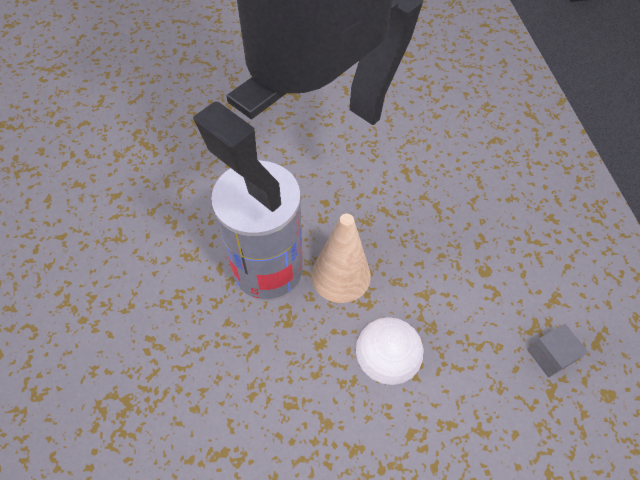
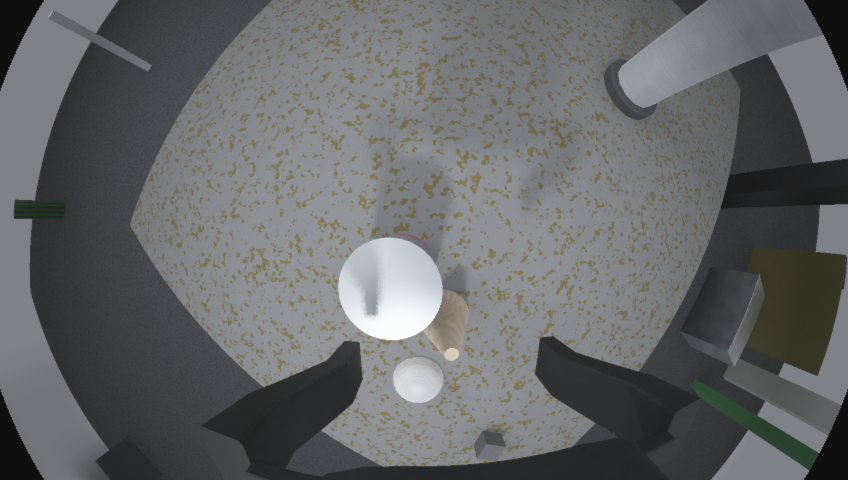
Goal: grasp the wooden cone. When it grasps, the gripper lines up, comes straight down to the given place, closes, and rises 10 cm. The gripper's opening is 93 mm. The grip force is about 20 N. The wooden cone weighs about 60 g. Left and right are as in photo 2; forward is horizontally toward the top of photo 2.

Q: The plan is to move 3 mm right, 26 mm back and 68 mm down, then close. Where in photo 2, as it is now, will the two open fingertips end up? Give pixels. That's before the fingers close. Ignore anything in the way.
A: (385, 352) and (504, 350)

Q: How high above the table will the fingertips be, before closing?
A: 94 mm

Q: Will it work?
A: Yes.

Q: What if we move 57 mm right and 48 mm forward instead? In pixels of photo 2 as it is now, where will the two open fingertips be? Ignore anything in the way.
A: (476, 271) and (629, 266)

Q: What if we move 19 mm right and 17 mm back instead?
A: (398, 390) and (562, 379)
